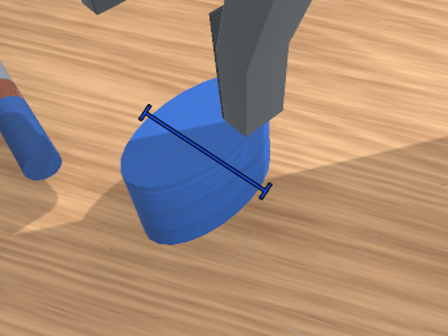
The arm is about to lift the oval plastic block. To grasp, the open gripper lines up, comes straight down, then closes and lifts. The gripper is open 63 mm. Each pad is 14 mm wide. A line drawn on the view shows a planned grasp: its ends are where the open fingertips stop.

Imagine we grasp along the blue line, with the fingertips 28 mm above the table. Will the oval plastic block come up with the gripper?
Yes.
